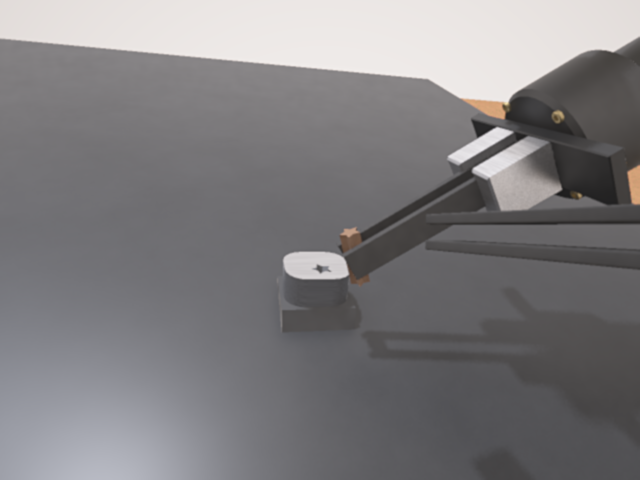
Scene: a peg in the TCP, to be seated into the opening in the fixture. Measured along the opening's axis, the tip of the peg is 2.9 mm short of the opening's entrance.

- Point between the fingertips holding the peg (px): (346, 261)
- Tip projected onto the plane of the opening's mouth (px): (359, 286)
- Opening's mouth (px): (321, 268)
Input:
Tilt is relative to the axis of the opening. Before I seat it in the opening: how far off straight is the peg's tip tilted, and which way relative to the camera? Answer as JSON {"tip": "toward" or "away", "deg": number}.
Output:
{"tip": "away", "deg": 6}
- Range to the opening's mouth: 20.5 cm
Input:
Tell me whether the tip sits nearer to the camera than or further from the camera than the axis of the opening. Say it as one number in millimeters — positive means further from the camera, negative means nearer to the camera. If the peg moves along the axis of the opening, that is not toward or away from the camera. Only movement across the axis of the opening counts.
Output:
-14
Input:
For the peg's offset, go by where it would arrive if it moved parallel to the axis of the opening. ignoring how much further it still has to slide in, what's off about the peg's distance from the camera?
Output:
it's too close
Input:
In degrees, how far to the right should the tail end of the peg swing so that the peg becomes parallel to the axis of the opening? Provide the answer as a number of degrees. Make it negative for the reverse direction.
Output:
17
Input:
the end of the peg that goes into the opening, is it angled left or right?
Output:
right
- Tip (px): (360, 280)
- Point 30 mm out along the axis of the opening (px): (326, 215)
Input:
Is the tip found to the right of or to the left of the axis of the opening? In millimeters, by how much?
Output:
20 mm right
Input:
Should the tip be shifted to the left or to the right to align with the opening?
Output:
Left
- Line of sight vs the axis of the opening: 63°
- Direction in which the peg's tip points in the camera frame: [0.23, 0.86, 0.45]
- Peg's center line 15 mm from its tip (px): (354, 254)
